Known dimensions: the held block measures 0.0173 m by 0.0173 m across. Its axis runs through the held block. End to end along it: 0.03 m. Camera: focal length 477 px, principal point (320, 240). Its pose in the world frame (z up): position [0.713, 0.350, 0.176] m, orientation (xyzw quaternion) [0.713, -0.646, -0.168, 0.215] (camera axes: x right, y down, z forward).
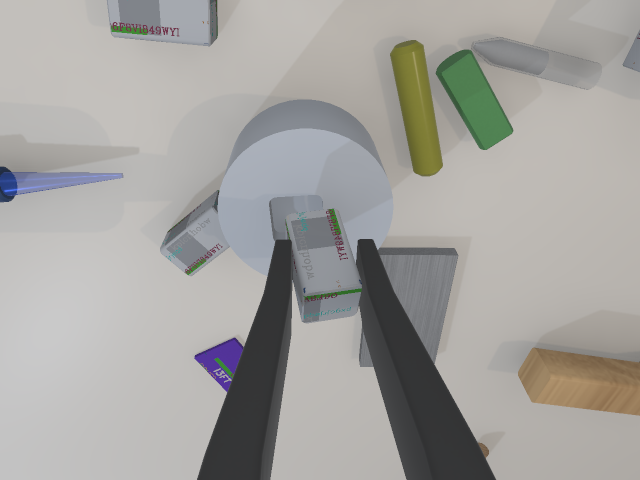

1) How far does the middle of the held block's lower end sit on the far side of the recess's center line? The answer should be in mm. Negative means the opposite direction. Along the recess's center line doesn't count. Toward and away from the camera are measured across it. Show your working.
Tip at (311, 228), recess at (297, 219)
Gap along the axis ≈ 8.2 mm
Pushed straight in, it lands at (310, 216)
Its miss has a component of 3.4 px toward the camera
Scale that way ≈ 2.56 px/mm
Offset = 3.4 / 2.56 = 1.3 mm
Answer: -1.3

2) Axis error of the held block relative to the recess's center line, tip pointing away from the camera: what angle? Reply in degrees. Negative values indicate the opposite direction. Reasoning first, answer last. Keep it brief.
Tip at (311, 228)
20 mm back along its center line: (324, 277)
If it were straight, that would be at (312, 262)
The difference has a component of 17.7 px away from the camera
At about 2.76 px/mm, that's 17.7 / 2.76 = 6.4 mm
Its tail end leans asin(6.4 / 20) = 19° that way, so its tip points toward the camera
Answer: -19

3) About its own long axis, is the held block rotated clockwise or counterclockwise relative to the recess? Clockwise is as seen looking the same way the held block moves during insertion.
Clockwise

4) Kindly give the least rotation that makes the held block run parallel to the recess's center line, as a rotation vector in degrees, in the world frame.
[-12, 18, 0]

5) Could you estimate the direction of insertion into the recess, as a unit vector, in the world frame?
[0.00, 0.00, -1.00]

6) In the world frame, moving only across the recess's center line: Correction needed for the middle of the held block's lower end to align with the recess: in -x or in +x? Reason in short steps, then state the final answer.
Move right ≈ -4.6 mm, along [0.11, -0.99, 0.00]
Move away from the camera ≈ 1.3 mm, along [-0.99, -0.11, 0.00]
x: -4.6 × 0.11 + 1.3 × -0.99 = -1.8 mm
Answer: -x

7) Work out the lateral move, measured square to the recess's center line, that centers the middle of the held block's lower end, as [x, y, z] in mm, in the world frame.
[-1.8, 4.4, 0.0]

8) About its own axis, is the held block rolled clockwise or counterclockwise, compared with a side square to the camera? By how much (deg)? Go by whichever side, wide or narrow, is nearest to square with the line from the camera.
Clockwise, 12 degrees

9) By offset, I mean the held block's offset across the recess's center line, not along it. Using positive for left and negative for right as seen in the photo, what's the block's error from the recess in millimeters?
-4.6 mm

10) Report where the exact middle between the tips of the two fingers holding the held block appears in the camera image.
(324, 261)

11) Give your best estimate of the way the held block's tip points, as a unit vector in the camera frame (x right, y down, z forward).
[-0.21, -0.76, 0.62]

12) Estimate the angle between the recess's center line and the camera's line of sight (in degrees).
29 degrees

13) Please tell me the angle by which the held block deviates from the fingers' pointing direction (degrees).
21 degrees

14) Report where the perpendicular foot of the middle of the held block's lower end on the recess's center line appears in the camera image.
(297, 231)
